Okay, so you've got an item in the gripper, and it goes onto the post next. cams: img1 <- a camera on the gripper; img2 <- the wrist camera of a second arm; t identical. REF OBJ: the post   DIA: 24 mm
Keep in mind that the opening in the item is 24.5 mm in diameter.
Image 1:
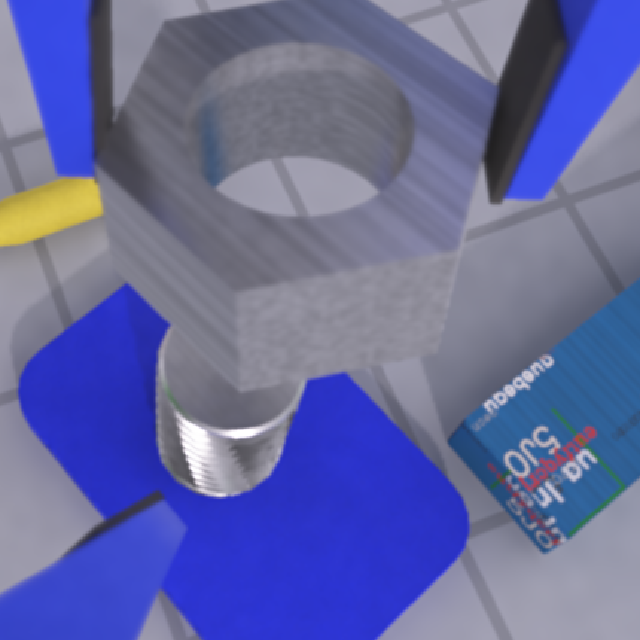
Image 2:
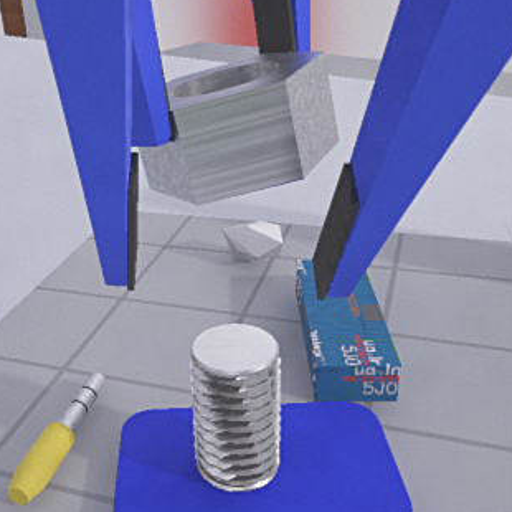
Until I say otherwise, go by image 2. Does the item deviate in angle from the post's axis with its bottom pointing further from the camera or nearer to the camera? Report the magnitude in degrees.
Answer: nearer, 2 degrees
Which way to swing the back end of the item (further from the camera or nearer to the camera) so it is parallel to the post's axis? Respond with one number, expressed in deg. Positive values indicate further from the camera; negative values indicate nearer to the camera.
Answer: -2
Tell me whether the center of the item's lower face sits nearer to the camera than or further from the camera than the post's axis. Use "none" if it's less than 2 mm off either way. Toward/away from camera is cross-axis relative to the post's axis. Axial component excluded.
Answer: further
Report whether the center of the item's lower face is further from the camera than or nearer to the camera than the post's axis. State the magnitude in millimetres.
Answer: further, 3.3 mm
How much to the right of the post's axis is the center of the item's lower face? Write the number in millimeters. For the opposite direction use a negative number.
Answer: +3.0
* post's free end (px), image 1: [233, 362]
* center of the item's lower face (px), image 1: [295, 235]
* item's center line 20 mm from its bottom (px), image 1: [298, 126]
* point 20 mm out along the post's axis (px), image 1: [242, 315]
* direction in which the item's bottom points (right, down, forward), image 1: [0.07, 0.63, 0.78]
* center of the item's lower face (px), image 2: [242, 166]
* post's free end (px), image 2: [234, 346]
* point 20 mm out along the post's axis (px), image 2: [232, 278]
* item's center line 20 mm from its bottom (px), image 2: [223, 80]
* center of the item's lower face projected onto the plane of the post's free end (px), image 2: [245, 339]
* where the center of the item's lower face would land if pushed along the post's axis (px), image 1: [261, 365]
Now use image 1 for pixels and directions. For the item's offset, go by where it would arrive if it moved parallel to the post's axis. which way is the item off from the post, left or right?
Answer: right
